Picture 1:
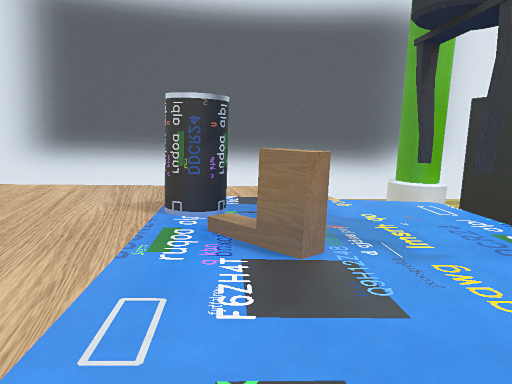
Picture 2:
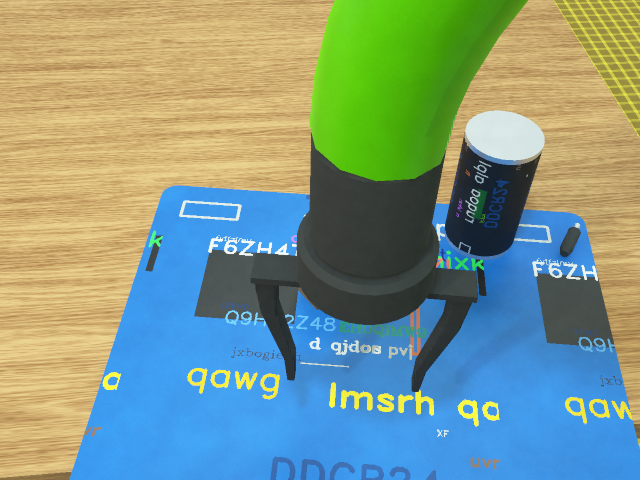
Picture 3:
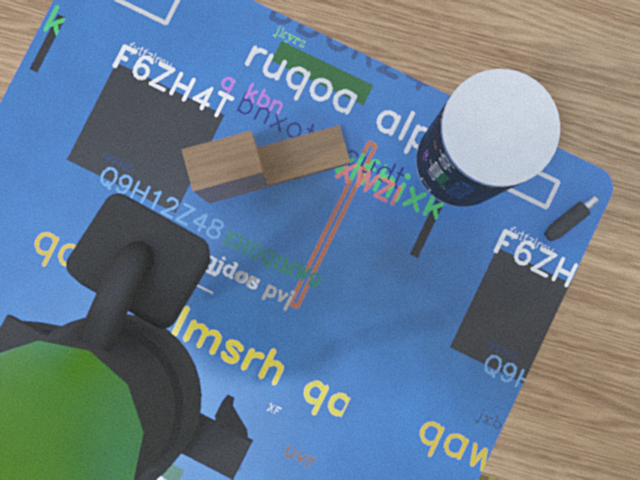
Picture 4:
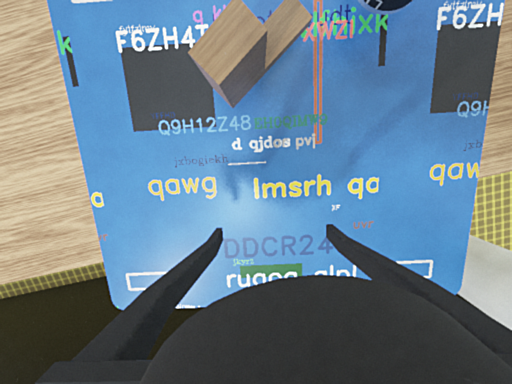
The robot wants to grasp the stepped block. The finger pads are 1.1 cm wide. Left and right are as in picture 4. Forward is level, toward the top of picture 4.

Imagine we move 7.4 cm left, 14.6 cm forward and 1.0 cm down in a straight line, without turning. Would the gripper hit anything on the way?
Yes.
